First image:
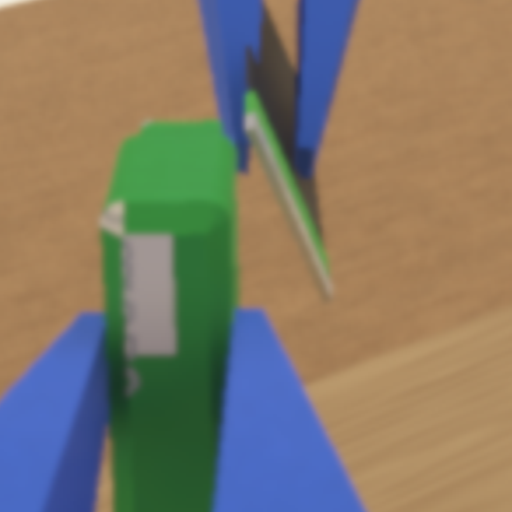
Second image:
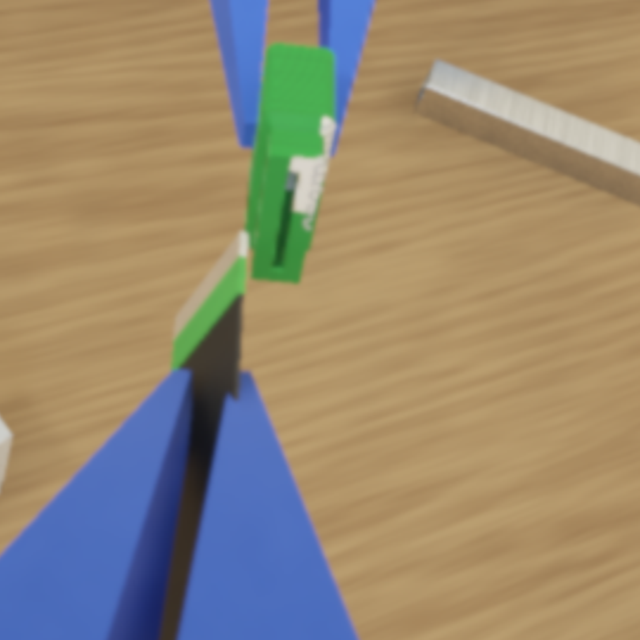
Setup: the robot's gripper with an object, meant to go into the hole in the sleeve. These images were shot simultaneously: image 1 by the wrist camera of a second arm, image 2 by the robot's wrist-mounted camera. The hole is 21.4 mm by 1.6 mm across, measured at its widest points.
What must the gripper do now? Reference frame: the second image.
Roll the object 21° anticlockwise, as seen from its rear end. Shift the object 10 mm to the right. Then guide it straight in.
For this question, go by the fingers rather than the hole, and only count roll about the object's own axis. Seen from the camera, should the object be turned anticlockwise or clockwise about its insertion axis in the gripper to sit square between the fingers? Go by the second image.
Anticlockwise
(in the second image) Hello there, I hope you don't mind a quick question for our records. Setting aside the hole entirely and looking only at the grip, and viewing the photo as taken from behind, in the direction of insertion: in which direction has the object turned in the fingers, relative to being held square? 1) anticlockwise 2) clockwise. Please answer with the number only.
2
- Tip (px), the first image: (289, 216)
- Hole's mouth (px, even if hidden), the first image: (186, 256)
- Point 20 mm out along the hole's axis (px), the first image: (196, 174)
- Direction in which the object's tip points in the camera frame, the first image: [0.04, 0.22, -0.97]
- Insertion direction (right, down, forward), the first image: [0.01, 0.21, -0.98]
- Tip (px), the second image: (210, 276)
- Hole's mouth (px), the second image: (285, 223)
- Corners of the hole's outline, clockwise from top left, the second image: (288, 172), (299, 173), (282, 270), (272, 269)
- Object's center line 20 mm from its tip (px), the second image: (201, 404)
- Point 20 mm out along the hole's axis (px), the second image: (279, 339)
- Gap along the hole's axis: 10 mm
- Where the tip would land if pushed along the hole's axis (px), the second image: (216, 219)
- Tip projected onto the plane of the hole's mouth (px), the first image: (289, 261)
